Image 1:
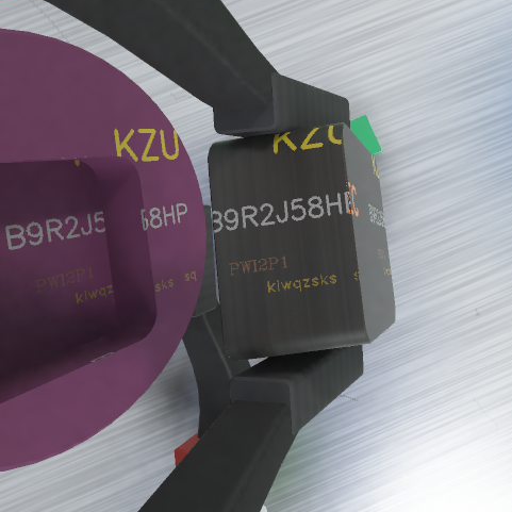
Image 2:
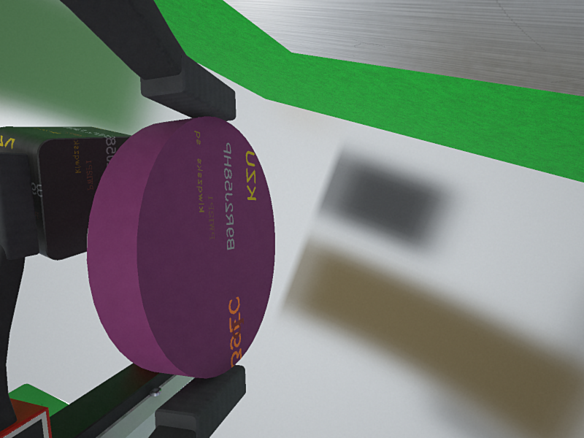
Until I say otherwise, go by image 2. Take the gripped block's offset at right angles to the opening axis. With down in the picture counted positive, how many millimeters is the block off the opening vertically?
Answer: -19 mm
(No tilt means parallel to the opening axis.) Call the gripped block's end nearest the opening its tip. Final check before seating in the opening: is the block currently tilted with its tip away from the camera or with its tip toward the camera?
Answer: It is tilted with its tip 4° toward the camera.
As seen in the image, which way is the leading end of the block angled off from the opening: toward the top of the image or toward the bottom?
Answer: bottom
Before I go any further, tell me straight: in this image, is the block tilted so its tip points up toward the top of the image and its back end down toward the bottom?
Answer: No
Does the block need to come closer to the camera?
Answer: No.
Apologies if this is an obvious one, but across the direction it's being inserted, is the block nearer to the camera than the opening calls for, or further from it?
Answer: nearer
